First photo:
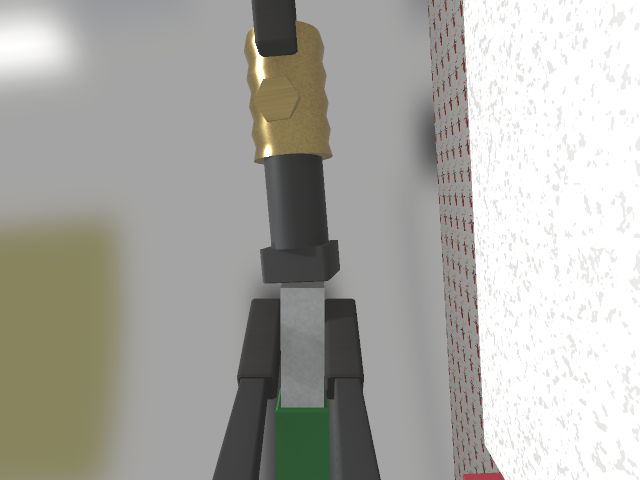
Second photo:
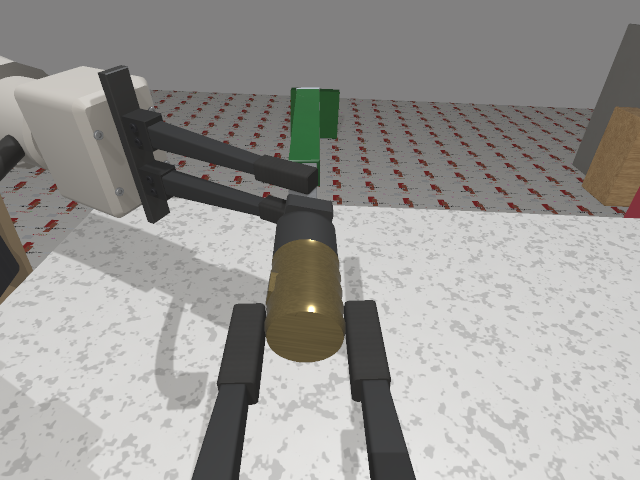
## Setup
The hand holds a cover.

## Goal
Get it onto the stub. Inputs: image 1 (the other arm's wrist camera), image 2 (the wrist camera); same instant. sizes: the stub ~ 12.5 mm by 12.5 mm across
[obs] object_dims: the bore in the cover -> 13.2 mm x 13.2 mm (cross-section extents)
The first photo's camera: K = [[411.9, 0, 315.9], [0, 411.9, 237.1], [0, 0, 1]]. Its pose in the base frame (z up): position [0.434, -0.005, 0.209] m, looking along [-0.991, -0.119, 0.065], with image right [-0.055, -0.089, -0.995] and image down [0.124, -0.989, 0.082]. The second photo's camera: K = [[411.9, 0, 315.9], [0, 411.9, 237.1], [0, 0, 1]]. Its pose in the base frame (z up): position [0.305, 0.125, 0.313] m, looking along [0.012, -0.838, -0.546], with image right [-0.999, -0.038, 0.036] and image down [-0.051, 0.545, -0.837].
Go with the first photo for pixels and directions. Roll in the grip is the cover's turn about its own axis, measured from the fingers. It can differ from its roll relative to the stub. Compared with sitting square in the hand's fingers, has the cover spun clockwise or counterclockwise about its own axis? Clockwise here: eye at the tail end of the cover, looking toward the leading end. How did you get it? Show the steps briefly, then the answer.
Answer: Across its leading end, its midline runs from (272, 277) to (335, 275)
Square in the fingers, that would run from (271, 279) to (336, 273)
So it's rolled about 13° clockwise
Final answer: clockwise
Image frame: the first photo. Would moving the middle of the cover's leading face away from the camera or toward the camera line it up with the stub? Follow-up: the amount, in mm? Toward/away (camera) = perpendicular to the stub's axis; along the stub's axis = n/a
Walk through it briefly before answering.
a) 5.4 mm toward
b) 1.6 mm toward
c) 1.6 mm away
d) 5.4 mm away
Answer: The first photo: leading end at (303, 276), stub at (303, 283)
The second photo: leading end at (306, 216), stub at (302, 214)
Let g be the gap along the axis, d the offset away from the first photo's camera, and s the offset to the right in the first photo
s ≈ 0.2 mm
In the first photo it looks 2.1 mm out along the axis: 0.98 g + 0.2 d = 2.1
In the second photo it looks 1.6 mm across the axis (right is positive): 0.99 d + 0.12 s = 1.6
Solving: g = 1.8 mm, d = 1.6 mm
Final answer: b
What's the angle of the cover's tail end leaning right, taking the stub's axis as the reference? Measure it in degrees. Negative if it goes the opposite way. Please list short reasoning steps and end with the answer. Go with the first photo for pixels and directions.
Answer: Leading end at (303, 276)
50 mm back along its center line: (289, 108)
If it were straight, that would be at (303, 107)
The difference has a component of 13.7 px left
At about 3.41 px/mm, that's 13.7 / 3.41 = 4.0 mm
Its tail end leans asin(4.0 / 50) = 5° that way, so its leading end points right
Final answer: -5
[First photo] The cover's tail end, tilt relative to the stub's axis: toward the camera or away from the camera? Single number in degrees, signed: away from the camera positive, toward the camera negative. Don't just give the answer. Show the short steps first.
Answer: If it were straight, the cover would be seen about 80° from end-on
It's seen about 81° from end-on
Its tail end leans 81 - 80 = 1° away from the camera, so its leading end points toward the camera
Final answer: +1
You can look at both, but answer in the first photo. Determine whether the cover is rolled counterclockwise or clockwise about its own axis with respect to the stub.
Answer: clockwise
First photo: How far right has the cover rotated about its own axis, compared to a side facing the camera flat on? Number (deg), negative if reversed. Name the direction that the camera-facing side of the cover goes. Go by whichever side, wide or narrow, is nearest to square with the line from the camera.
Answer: -16
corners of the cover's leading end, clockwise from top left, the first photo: (261, 284), (282, 272), (341, 269), (329, 281)
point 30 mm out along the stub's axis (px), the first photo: (302, 182)
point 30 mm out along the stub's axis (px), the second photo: (300, 259)
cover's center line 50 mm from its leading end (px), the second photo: (305, 292)
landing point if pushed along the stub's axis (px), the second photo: (306, 214)
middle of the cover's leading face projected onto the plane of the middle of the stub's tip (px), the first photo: (303, 282)
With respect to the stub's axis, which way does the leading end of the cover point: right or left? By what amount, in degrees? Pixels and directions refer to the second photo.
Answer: left, 1 degree
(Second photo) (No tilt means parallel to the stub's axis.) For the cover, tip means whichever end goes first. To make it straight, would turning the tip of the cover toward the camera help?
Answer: Yes
